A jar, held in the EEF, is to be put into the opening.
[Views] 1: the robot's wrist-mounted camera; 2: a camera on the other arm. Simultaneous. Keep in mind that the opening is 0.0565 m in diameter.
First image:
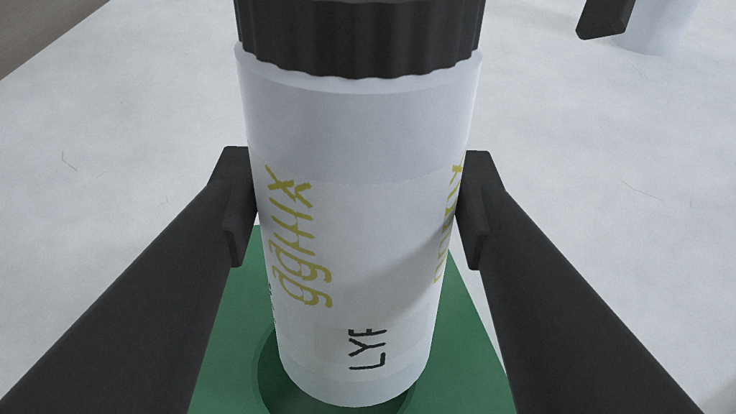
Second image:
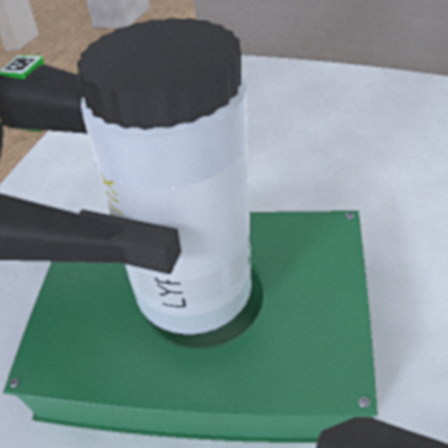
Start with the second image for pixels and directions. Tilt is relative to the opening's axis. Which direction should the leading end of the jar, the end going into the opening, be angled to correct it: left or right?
right

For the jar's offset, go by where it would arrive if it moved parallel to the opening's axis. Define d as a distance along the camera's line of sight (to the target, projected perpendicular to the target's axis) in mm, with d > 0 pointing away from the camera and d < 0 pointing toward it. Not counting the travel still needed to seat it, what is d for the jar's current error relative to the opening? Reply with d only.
-5.5

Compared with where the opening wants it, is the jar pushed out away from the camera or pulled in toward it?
Pulled in

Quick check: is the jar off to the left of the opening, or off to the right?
It's off to the left.

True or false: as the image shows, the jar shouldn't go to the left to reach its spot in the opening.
True

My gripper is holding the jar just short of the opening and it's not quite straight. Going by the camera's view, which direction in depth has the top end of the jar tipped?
Toward the camera

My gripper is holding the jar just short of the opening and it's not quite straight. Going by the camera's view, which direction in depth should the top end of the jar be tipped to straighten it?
Away from the camera
